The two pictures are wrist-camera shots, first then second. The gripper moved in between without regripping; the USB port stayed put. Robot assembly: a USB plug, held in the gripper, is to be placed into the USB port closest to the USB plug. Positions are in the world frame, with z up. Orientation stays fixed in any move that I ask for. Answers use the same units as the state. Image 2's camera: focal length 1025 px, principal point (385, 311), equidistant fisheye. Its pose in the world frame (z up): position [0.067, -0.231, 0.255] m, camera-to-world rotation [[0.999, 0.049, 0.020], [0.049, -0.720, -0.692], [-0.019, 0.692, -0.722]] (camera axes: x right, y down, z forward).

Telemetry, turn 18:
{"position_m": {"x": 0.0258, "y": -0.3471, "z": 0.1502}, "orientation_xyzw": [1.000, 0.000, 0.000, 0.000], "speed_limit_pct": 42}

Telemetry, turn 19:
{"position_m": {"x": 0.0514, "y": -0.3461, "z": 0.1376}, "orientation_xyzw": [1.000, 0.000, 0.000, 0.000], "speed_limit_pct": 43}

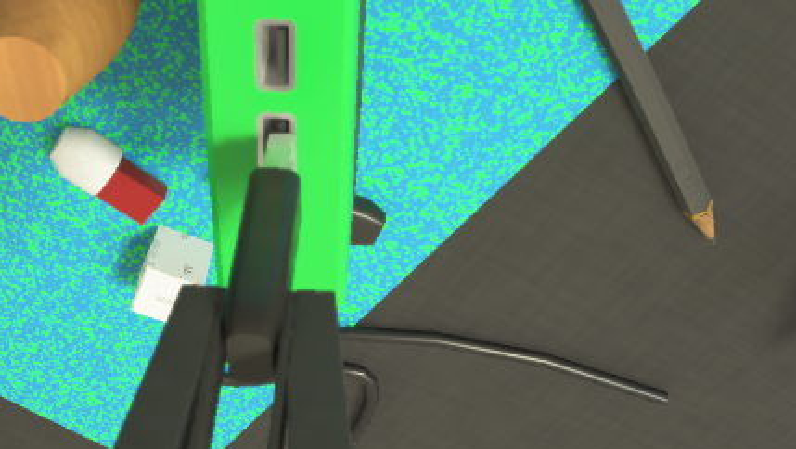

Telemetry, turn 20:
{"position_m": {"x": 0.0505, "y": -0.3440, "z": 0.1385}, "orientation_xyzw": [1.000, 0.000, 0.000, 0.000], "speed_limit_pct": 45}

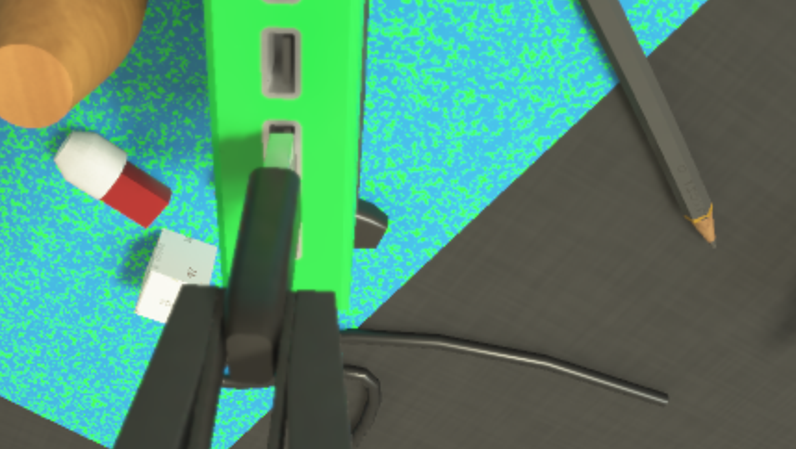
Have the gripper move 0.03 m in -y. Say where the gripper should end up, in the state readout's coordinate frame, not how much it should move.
{"x": 0.0505, "y": -0.3740, "z": 0.1385}
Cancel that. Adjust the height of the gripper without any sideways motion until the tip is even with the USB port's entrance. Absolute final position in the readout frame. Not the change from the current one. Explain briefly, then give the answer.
Now at {"x": 0.0505, "y": -0.3440, "z": 0.1385}
Move by {"x": 0.0000, "y": 0.0000, "z": -0.0022}
x: 0.0505 + 0.0000 = 0.0505
y: -0.3440 + 0.0000 = -0.3440
z: 0.1385 - 0.0022 = 0.1363
So: {"x": 0.0505, "y": -0.3440, "z": 0.1363}
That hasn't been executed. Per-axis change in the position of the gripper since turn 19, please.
{"x": -0.0009, "y": 0.0021, "z": 0.0009}
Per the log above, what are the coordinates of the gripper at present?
{"x": 0.0505, "y": -0.3440, "z": 0.1385}
